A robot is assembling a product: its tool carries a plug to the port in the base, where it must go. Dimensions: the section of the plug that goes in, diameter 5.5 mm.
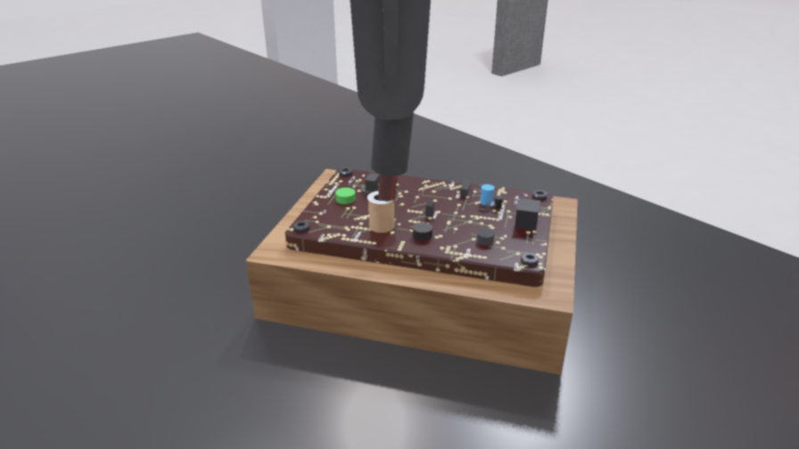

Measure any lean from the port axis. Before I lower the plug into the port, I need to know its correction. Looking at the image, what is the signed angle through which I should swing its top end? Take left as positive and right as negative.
5.3°

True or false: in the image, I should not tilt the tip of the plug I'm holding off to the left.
True

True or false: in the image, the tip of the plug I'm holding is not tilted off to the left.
False

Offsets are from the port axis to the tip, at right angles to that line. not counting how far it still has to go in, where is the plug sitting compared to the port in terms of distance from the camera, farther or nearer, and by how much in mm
nearer, 26 mm

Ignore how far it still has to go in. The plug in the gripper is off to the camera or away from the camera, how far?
To the camera, 26 mm.

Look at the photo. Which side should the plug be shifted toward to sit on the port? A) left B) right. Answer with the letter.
A
